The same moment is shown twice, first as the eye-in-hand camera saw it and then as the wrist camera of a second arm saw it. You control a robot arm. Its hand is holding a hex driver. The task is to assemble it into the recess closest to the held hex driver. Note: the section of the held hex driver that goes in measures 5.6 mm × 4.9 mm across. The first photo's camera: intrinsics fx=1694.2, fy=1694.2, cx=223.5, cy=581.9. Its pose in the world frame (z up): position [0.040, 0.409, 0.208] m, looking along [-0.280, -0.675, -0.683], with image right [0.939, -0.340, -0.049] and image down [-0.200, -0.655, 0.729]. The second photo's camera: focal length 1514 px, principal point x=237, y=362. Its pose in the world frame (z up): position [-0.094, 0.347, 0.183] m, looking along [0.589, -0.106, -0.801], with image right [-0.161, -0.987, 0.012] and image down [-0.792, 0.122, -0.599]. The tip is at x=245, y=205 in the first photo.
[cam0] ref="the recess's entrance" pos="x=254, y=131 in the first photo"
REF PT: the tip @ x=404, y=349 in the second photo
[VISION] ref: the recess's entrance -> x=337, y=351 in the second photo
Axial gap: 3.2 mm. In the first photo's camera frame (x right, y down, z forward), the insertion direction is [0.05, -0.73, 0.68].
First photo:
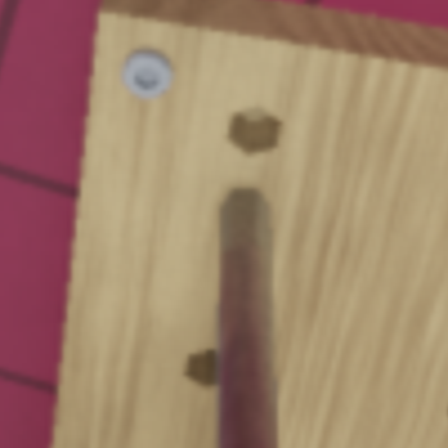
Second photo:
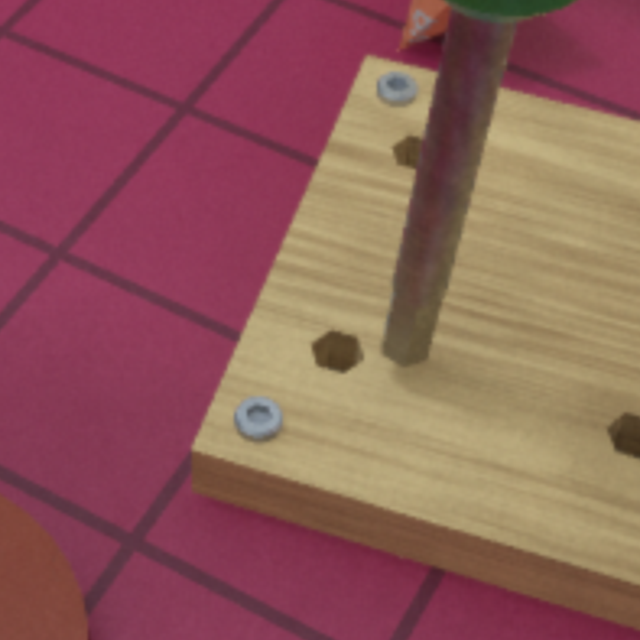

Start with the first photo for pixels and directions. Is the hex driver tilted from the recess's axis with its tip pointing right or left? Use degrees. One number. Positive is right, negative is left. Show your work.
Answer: Tip at x=245, y=205
30 mm back along its center line: x=247, y=399
If it were straight, that would be at x=232, y=388
The difference has a component of 16.0 px right
At about 10.51 px/mm, that's 16.0 / 10.51 = 1.5 mm
Its tail end leans asin(1.5 / 30) = 3° that way, so its tip points left
Answer: -3

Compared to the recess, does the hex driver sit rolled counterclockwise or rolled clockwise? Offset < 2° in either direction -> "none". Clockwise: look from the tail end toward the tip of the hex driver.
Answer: Clockwise

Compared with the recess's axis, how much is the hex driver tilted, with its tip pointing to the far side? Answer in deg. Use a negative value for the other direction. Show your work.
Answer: If it were straight, the hex driver would be seen about 34° from end-on
It's seen about 37° from end-on
Its tail end leans 37 - 34 = 3° to the far side, so its tip points to the near side
Answer: -3

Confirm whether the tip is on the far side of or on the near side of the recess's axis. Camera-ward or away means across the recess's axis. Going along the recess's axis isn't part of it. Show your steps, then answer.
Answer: The first photo: tip at x=245, y=205, recess at x=254, y=131
The second photo: tip at x=404, y=349, recess at x=337, y=351
Let g be the gap along the axis, d the offset away from the first photo's camera, and s the offset to the right in the first photo
s ≈ -0.4 mm
In the first photo it looks 7.7 mm out along the axis: 0.53 g + 0.85 d = 7.7
In the second photo it looks 1.0 mm out along the axis: 0.61 g - 0.09 d + 0.79 s = 1.0
Solving: g = 3.2 mm, d = 7.1 mm
Answer: Far side
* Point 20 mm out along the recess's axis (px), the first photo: x=246, y=243
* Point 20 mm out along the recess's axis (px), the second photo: x=350, y=229
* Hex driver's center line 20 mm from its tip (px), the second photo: x=435, y=217
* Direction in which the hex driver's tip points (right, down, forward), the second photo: [-0.07, 0.63, 0.78]
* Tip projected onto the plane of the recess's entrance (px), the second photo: x=401, y=367
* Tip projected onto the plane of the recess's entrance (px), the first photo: x=246, y=188

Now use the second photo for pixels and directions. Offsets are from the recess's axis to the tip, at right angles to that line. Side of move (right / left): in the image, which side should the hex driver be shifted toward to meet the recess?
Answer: Left
